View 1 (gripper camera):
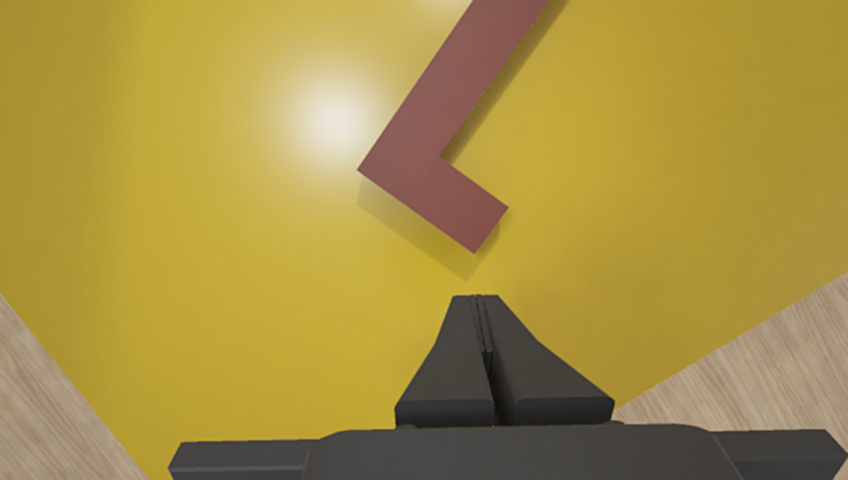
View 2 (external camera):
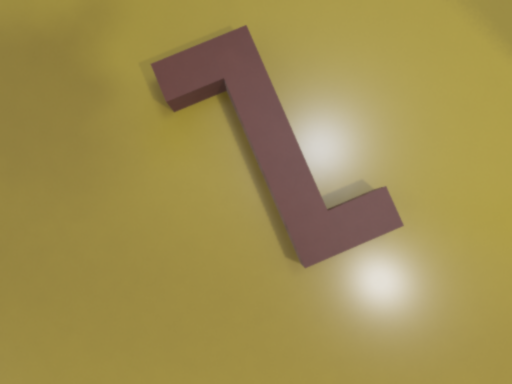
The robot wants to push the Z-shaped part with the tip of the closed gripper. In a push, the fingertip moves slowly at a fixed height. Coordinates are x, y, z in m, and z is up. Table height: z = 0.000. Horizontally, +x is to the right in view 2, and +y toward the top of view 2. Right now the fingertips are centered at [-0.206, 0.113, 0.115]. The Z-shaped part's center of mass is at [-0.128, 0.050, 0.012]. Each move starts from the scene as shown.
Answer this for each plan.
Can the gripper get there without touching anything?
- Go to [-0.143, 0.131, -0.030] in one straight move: No
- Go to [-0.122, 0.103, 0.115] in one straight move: Yes
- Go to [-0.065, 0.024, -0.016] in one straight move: No
